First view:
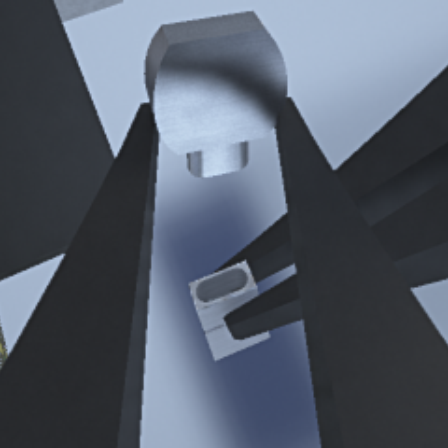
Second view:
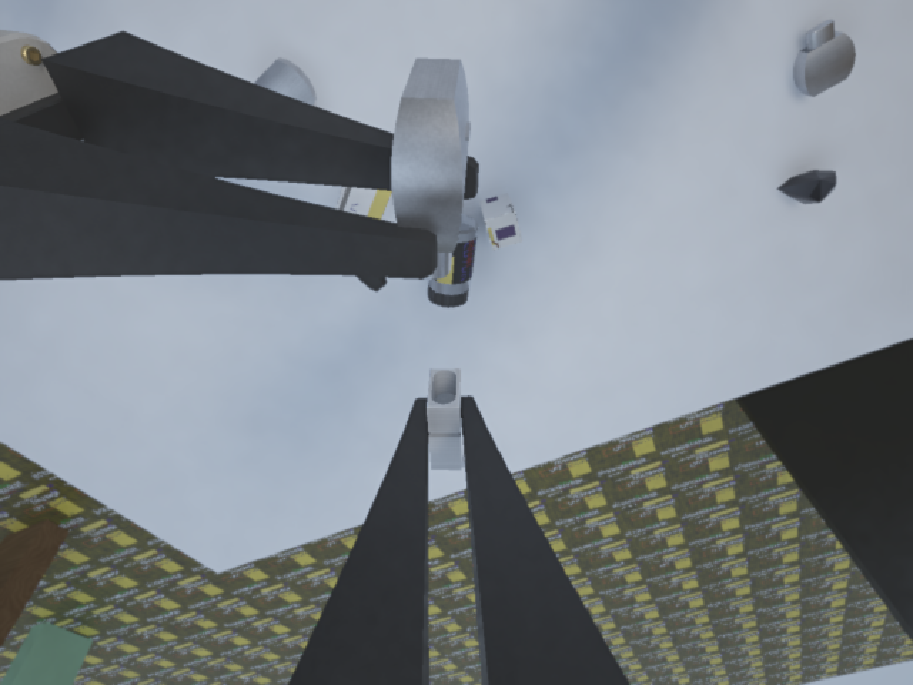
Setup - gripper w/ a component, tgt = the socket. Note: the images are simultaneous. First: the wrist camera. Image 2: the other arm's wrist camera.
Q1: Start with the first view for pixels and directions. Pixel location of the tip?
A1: [218, 164]

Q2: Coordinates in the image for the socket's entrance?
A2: [221, 284]

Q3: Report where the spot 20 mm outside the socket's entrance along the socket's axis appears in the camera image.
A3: [209, 245]

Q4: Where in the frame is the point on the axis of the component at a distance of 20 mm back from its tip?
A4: [216, 104]

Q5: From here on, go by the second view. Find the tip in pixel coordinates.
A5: [436, 259]

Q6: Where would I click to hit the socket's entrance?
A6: [444, 386]

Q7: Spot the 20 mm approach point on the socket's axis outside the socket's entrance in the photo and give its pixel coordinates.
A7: [441, 335]

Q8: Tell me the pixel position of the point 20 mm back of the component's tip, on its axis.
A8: [435, 185]

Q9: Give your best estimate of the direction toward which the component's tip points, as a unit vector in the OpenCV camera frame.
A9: [-0.01, 0.70, 0.71]

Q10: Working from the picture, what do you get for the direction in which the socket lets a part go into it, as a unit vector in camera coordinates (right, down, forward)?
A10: [0.02, 0.81, 0.58]

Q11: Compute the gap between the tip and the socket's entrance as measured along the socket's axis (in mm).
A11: 49

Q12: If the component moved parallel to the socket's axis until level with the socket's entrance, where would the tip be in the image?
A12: [443, 404]

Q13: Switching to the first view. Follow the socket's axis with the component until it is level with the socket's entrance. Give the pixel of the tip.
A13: [247, 273]

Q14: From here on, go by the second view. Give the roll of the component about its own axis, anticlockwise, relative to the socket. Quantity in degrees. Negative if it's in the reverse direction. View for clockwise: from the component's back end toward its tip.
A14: -2

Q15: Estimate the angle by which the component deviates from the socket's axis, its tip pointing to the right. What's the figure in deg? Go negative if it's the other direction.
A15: -1

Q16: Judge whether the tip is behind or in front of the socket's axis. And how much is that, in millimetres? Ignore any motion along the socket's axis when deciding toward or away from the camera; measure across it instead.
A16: 9 mm in front

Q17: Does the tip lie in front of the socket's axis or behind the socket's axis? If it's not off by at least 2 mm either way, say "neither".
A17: in front

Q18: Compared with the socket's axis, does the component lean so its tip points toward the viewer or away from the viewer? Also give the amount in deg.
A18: 10° away

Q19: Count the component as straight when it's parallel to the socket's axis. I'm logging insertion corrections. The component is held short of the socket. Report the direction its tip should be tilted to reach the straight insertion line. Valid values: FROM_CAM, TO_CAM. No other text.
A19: TO_CAM

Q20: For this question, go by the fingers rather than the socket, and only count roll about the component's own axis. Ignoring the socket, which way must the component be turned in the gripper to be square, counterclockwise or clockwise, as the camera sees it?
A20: It must be turned clockwise in the gripper.

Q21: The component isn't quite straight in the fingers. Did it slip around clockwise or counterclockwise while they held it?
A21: It slipped around counterclockwise, 14 degrees.
